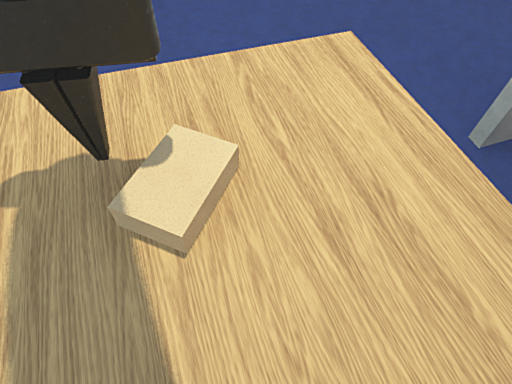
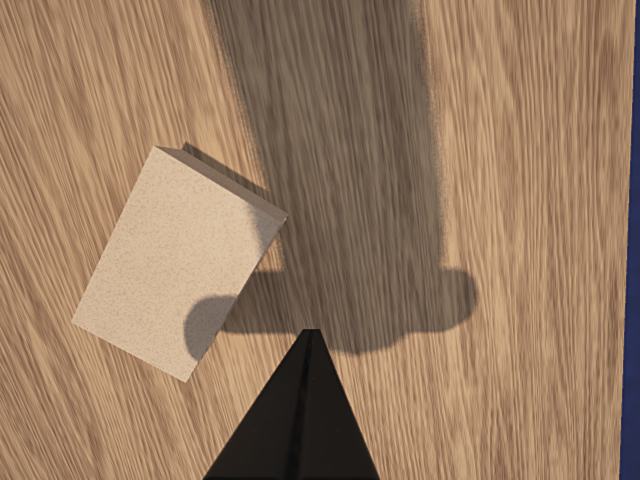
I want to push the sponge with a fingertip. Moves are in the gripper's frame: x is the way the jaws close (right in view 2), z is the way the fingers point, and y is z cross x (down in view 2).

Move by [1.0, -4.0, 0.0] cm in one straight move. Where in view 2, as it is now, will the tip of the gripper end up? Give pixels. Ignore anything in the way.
[328, 269]

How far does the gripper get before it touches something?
All the way

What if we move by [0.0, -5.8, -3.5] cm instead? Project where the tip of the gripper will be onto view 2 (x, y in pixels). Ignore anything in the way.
[303, 254]

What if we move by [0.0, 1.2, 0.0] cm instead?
[312, 357]

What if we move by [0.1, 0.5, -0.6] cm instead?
[313, 352]

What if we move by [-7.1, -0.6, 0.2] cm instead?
[185, 327]
